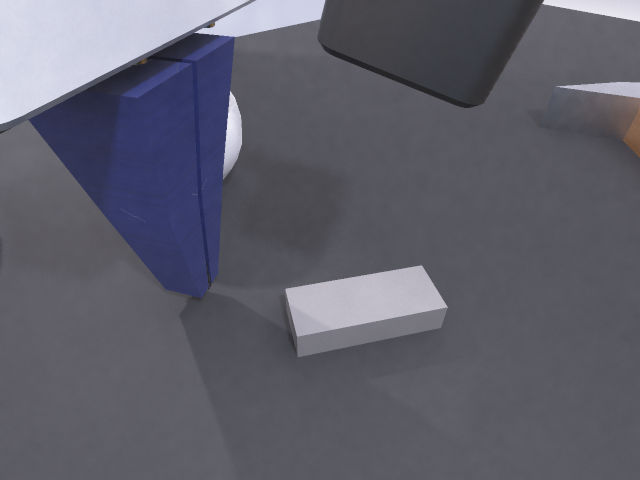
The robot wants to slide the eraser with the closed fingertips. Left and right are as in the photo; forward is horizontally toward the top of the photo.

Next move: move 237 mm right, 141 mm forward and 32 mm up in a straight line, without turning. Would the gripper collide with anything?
No
